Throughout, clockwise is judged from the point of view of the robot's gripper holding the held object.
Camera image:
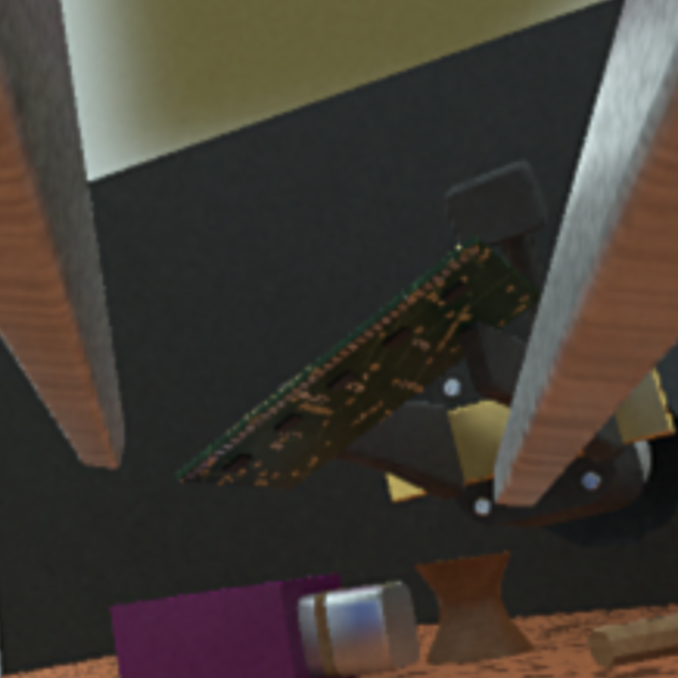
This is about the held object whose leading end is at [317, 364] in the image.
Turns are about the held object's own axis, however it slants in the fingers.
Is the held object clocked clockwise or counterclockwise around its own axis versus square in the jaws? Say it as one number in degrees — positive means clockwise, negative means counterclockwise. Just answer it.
21.1
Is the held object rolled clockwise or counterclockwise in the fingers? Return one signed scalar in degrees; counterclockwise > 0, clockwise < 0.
-21.1
